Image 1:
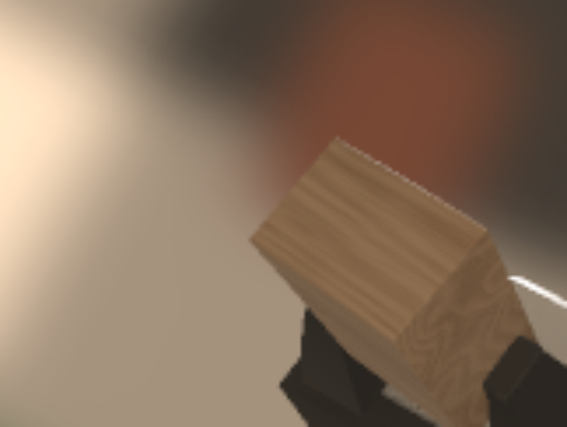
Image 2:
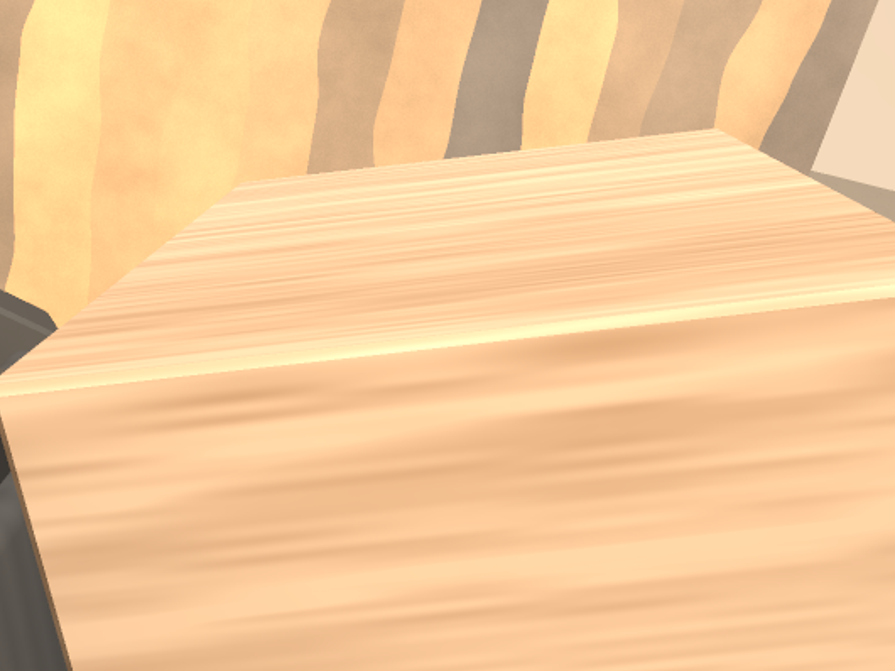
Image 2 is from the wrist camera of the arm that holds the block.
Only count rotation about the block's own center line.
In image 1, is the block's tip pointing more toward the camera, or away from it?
toward

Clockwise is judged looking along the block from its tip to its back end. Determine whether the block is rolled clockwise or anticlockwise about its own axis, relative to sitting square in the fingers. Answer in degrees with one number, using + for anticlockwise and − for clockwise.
-7

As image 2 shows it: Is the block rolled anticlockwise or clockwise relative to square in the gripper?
anticlockwise

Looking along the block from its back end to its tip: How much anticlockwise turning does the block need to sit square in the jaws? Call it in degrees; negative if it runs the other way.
-7
